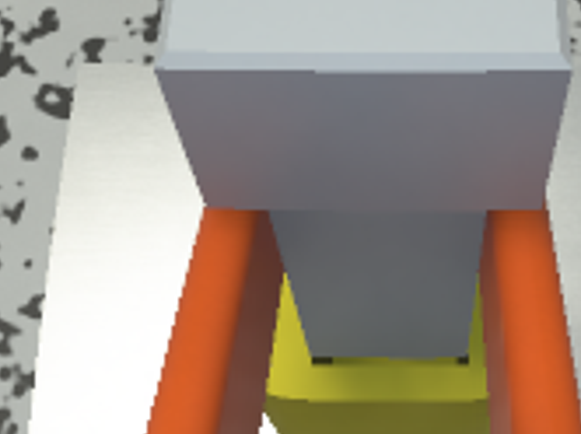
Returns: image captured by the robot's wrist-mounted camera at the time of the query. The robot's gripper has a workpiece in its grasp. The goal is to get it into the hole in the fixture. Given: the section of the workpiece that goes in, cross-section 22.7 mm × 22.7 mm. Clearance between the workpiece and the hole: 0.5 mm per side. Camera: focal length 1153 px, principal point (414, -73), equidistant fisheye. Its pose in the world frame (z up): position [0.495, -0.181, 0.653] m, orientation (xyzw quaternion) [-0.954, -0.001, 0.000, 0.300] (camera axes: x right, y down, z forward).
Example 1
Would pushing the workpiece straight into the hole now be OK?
Not yet. Tilt the workpiece's tail end 3 deg nearer to the camera, pivoting on its bottom. Shift the workpiece 0.9 mm further from the camera. Then guide it straight in.

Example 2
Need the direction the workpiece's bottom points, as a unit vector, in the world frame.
[0.00, -0.05, -1.00]

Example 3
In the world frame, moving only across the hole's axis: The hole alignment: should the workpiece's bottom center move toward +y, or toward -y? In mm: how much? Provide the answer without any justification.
+y, 0.9 mm

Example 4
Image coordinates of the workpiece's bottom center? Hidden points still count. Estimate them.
(389, 285)

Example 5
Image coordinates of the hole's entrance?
(390, 292)

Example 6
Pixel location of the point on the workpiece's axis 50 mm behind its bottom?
(379, 130)

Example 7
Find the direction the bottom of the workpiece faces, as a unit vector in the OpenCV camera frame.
[0.00, 0.62, 0.79]

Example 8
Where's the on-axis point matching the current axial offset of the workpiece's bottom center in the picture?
(389, 280)

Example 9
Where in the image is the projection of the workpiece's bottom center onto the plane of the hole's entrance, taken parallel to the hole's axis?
(389, 297)
